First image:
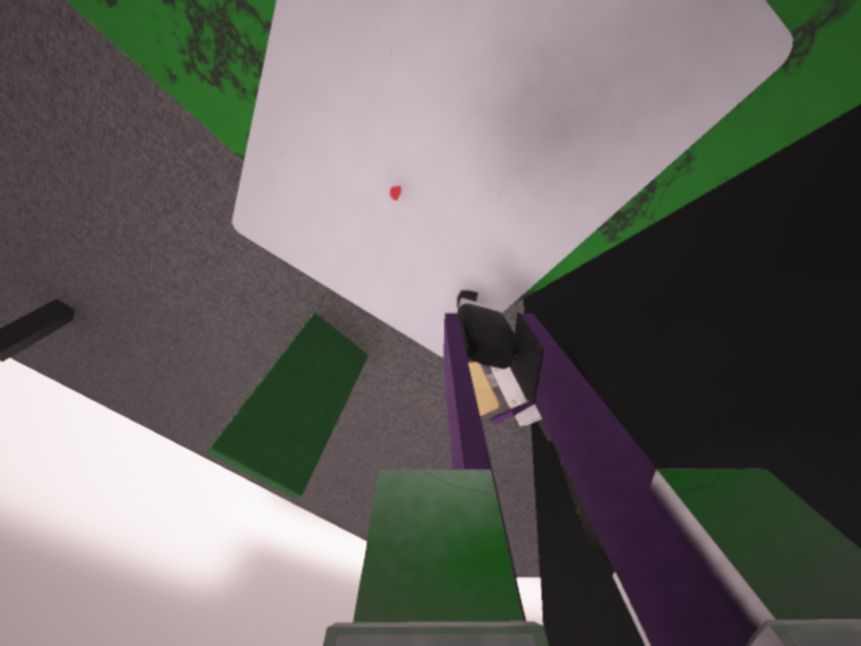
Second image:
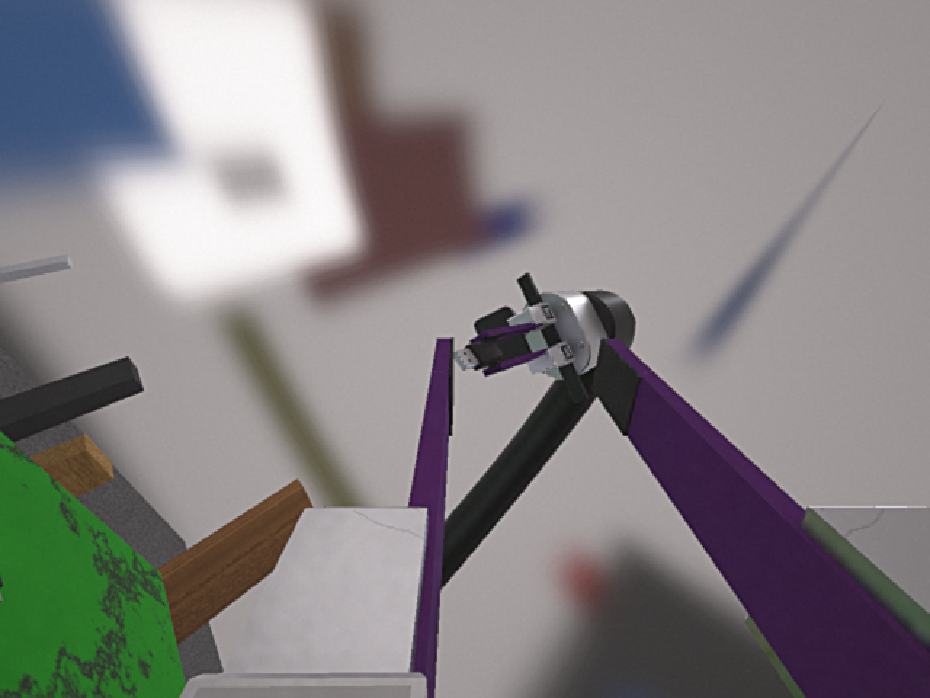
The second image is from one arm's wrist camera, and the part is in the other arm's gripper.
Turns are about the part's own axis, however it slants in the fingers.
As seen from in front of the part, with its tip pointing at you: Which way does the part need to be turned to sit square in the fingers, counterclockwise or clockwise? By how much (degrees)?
16° clockwise
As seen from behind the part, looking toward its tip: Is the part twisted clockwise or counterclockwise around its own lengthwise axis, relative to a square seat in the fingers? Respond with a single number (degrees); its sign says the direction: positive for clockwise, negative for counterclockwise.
+16
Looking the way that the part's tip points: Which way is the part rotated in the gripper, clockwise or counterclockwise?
Clockwise
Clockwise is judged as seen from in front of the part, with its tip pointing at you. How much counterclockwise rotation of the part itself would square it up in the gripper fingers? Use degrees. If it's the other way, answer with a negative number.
-16
